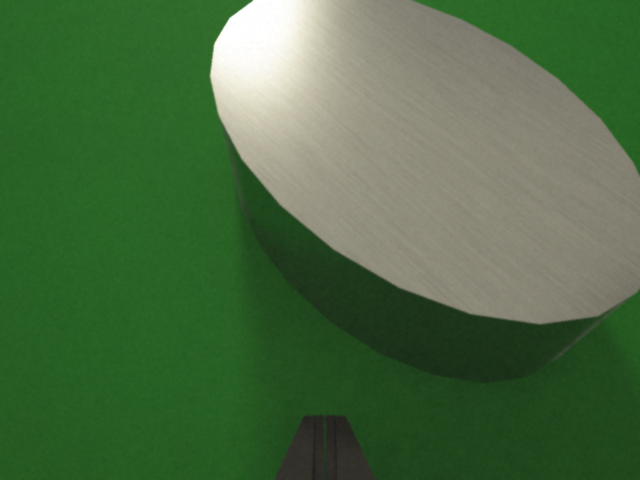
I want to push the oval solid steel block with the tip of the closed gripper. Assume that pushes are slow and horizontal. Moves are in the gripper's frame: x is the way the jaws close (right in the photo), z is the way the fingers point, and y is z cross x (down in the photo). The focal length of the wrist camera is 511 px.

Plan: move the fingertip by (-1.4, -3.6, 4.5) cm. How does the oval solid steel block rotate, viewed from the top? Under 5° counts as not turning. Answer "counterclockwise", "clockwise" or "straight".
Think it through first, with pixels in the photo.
The push goes from (324, 421) to (274, 215).
In the photo, it goes mostly up.
The center of mass is at (398, 169). Projected to the push's height, it's at (394, 186).
The push's line passes left of the center of mass.
Pushing up, left of the center of mass, turns it clockwise.
Answer: clockwise
